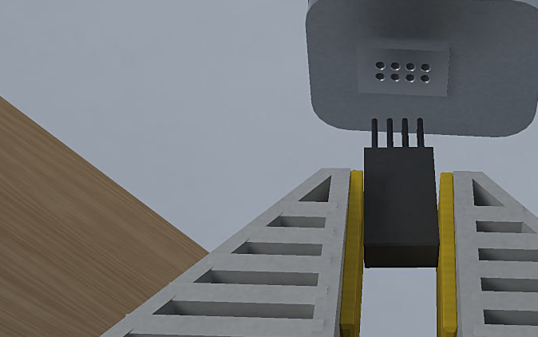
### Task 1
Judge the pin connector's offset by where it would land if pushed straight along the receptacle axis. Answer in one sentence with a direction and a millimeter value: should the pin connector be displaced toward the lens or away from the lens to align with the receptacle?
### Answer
It should be displaced 6.5 mm toward the lens.

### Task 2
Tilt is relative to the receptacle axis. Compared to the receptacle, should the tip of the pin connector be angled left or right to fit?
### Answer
Right.

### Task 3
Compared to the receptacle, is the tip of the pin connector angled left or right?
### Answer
Left.

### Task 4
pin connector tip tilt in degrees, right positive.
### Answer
-5
